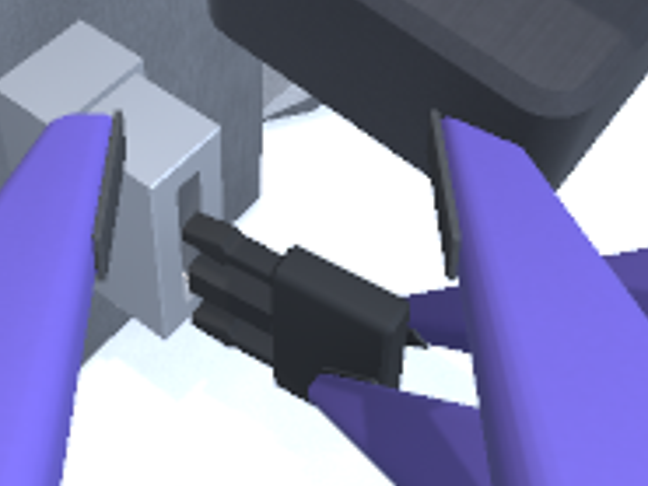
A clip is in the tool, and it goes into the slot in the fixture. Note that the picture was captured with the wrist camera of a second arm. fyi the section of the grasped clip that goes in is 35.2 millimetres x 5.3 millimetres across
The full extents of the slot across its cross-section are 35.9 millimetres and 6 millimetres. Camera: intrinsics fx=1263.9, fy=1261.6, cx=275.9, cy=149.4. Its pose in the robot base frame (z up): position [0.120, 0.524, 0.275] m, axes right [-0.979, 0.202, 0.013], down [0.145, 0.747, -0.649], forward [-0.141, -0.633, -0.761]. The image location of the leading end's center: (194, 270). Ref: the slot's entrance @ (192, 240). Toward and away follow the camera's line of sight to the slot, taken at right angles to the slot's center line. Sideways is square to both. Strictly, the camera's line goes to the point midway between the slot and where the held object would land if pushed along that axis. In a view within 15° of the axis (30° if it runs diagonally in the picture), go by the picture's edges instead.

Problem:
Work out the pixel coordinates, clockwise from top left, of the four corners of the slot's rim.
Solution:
(176, 189), (199, 169), (205, 285), (185, 305)
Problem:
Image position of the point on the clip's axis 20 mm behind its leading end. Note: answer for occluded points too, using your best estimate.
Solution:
(285, 318)
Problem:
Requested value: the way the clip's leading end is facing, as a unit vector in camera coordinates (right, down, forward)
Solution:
[-0.85, -0.40, 0.35]
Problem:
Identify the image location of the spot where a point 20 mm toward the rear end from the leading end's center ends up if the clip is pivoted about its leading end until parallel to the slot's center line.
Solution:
(277, 328)
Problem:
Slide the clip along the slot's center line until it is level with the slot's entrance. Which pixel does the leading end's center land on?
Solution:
(187, 265)
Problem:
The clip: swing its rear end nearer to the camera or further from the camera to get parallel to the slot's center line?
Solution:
nearer
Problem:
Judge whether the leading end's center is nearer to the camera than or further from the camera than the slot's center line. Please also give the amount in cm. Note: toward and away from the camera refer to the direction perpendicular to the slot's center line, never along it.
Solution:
further, 0.46 cm
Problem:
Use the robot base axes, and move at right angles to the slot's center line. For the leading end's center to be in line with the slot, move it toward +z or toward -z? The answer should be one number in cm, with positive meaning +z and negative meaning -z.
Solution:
0.61
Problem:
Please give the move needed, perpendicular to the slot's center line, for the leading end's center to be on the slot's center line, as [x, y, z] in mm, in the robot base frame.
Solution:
[-1.3, -1.1, 6.1]
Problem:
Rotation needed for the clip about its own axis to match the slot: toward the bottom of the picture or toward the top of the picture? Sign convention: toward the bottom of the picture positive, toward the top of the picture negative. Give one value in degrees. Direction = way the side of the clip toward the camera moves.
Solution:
-1
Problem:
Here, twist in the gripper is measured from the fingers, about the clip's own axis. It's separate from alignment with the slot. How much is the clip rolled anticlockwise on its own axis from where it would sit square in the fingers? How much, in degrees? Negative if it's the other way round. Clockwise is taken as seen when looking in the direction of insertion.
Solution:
-9
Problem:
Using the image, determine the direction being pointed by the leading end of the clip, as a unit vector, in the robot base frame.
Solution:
[0.72, -0.69, -0.01]
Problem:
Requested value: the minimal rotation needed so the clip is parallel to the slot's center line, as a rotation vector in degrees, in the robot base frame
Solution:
[-1, 0, -7]
